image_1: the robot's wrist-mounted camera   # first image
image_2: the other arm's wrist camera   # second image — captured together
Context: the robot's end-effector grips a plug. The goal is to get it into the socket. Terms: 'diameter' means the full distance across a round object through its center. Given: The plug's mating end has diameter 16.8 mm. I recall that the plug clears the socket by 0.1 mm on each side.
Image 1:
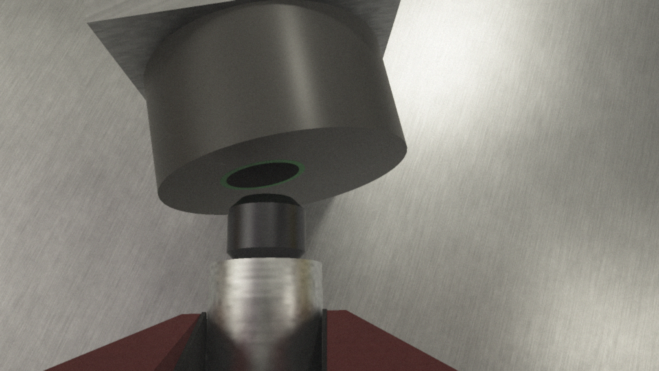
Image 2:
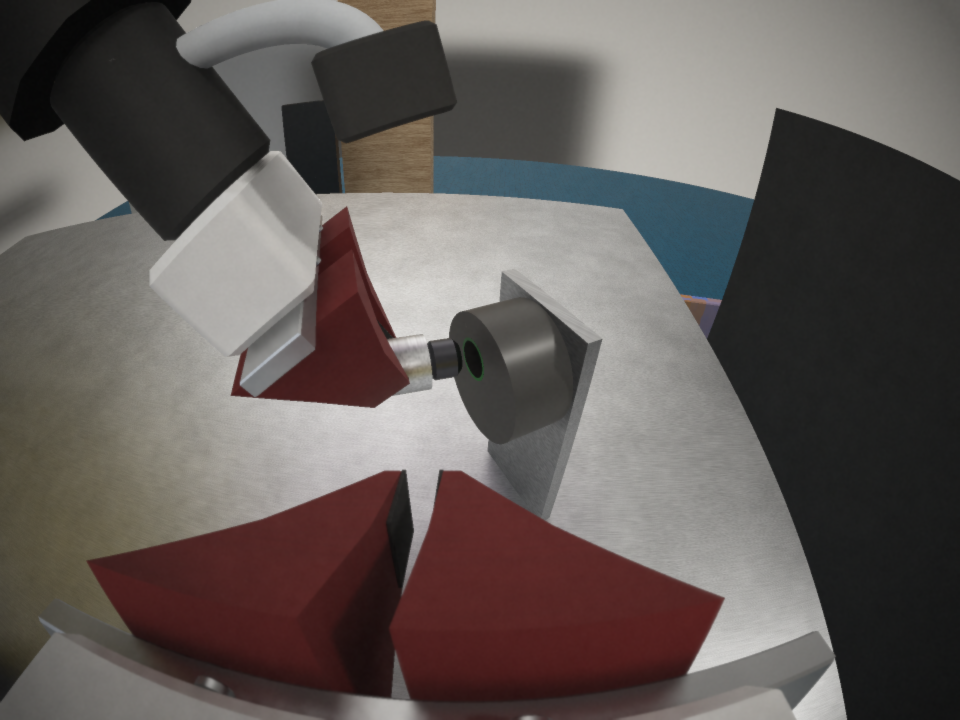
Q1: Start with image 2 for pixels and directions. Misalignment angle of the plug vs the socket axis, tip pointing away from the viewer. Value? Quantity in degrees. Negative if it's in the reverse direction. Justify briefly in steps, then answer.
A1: Tip at (458, 356)
20 mm back along its center line: (412, 363)
If it were straight, that would be at (414, 369)
The difference has a component of 1.6 px away from the viewer
At about 0.6 px/mm, that's 1.6 / 0.6 = 2.7 mm
Its tail end leans asin(2.7 / 20) = 8° that way, so its tip points toward the viewer
So: -8
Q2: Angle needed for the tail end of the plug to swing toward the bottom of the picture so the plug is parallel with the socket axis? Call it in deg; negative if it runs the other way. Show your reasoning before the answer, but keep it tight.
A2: Tip at (458, 356)
20 mm back along its center line: (412, 363)
If it were straight, that would be at (414, 369)
The difference has a component of 6.4 px toward the top of the picture
At about 2.44 px/mm, that's 6.4 / 2.44 = 2.6 mm
Its tail end leans asin(2.6 / 20) = 7° that way, so its tip points toward the bottom of the picture
So: 7
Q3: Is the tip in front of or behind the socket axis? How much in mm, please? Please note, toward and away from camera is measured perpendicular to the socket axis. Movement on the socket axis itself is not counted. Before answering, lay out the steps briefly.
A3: Image 2: tip at (458, 356), socket at (473, 359)
Image 1: tip at (267, 200), socket at (263, 175)
Let g be the gap along the axis, d the offset away from image 2's camera, and s the offset downward in image 2
s ≈ -3.0 mm
In image 2 it looks 5.5 mm out along the axis: 0.92 g + 0.38 d = 5.5
In image 1 it looks -0.1 mm across the axis (right is positive): -0.72 d + 0.7 s = -0.1
Solving: g = 7.1 mm, d = -2.8 mm
So: 2.8 mm in front
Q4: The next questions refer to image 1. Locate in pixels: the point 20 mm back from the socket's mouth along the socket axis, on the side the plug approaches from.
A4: (279, 260)
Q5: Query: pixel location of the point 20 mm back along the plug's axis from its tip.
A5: (266, 293)
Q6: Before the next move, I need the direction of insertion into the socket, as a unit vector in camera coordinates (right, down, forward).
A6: [-0.21, -0.95, 0.24]
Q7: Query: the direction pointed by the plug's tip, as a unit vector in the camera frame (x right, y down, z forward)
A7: [-0.02, -0.96, 0.26]
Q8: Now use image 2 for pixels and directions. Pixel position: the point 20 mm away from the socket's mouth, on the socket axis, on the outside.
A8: (430, 372)
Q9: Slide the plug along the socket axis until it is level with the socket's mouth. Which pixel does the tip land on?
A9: (473, 352)
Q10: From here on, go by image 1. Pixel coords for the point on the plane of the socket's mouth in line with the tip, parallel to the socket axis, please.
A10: (261, 170)
